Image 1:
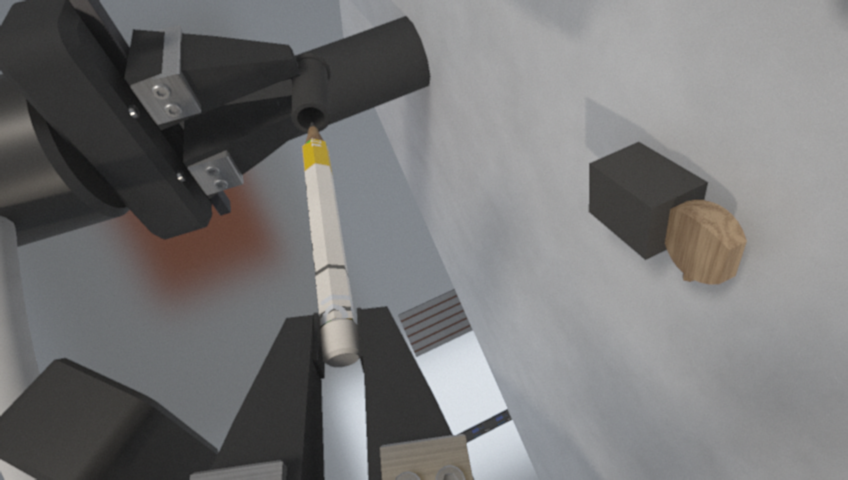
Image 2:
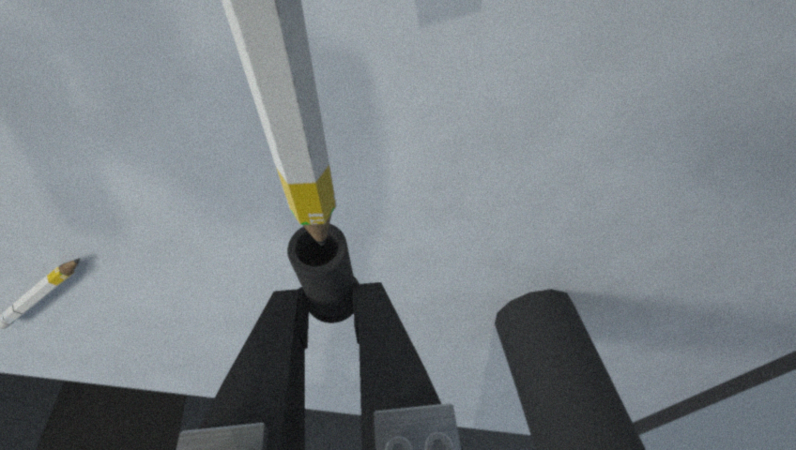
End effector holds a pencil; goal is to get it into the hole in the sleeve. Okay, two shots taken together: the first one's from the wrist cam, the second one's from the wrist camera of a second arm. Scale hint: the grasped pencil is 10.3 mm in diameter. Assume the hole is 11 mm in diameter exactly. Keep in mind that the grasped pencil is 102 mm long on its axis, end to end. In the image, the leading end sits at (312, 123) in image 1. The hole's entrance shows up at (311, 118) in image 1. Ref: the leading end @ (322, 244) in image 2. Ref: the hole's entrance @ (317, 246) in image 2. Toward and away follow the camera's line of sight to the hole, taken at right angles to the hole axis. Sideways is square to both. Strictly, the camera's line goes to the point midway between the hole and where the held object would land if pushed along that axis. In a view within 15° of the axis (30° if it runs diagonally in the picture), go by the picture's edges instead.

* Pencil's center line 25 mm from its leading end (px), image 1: (317, 165)
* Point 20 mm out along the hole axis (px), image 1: (312, 151)
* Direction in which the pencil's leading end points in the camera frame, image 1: [-0.23, -0.75, 0.62]
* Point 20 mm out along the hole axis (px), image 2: (302, 204)
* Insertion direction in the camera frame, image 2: [-0.01, 0.52, 0.85]
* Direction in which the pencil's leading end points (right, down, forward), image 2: [-0.01, 0.57, 0.82]
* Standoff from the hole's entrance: 0.0013 m
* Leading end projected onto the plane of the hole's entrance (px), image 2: (323, 246)
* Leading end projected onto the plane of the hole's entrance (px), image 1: (312, 121)

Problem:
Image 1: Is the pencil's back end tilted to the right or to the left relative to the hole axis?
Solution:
Right

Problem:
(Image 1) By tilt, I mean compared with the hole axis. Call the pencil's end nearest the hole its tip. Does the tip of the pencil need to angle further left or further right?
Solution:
Further right

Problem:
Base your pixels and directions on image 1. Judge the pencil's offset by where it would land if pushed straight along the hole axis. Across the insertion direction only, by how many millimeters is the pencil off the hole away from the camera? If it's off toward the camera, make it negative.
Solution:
+1.5 mm

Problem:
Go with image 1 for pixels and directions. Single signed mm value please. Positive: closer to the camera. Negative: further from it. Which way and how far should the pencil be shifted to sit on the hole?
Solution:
1.5

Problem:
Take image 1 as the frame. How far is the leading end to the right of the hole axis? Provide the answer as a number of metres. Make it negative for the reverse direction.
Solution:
+0.0004

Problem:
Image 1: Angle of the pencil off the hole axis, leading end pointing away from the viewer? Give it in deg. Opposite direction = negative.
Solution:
0
